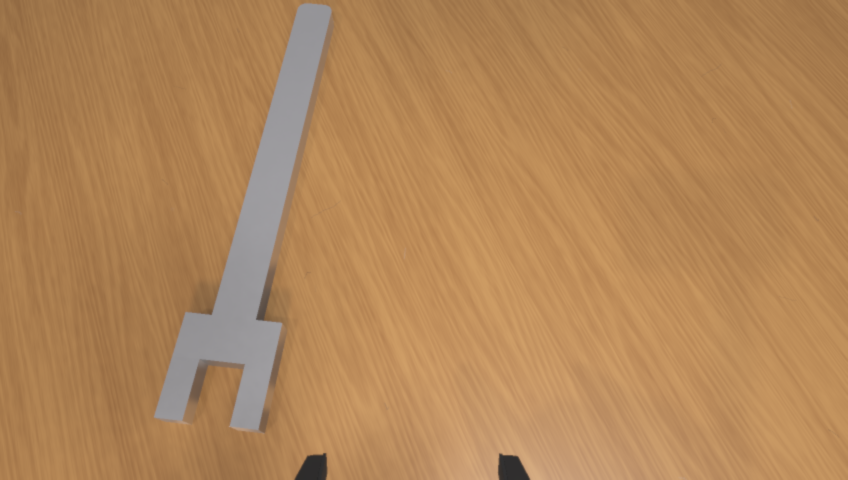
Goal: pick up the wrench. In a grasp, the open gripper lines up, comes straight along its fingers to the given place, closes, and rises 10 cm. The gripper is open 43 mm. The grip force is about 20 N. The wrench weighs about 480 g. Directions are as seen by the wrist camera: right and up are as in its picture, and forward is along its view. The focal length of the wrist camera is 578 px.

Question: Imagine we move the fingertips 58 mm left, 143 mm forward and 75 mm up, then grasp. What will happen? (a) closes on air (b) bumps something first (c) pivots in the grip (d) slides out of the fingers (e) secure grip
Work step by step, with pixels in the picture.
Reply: Open fingertips: [259, 202] and [345, 202]
Their height above the table: 3 mm
Way in: a finger hits the wrench at [251, 215].
Answer: b
